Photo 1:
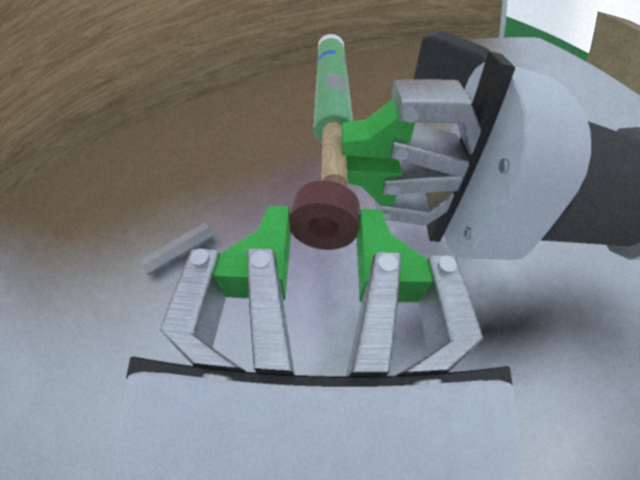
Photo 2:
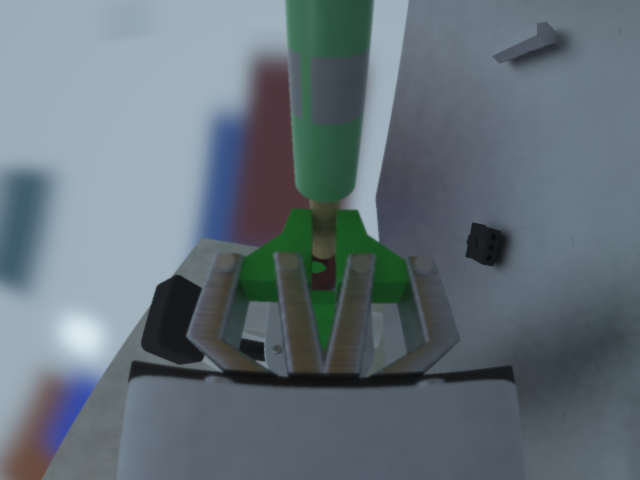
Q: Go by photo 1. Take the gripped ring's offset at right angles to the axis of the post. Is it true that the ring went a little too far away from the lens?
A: No
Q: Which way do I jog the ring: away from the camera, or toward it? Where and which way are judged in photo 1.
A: away
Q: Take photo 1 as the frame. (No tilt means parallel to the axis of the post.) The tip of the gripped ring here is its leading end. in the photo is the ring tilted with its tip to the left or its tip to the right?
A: right
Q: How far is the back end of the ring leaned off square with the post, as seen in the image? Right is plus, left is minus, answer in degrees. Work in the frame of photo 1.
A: -6°
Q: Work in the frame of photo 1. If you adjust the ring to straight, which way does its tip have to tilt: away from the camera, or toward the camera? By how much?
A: Toward the camera, 3 degrees
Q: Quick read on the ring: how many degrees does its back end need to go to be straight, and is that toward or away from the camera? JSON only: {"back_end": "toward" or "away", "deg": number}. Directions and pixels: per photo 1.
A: {"back_end": "away", "deg": 3}
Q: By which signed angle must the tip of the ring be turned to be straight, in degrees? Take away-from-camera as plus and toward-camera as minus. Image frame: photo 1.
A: -3°
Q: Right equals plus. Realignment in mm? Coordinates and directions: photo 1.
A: 2 mm
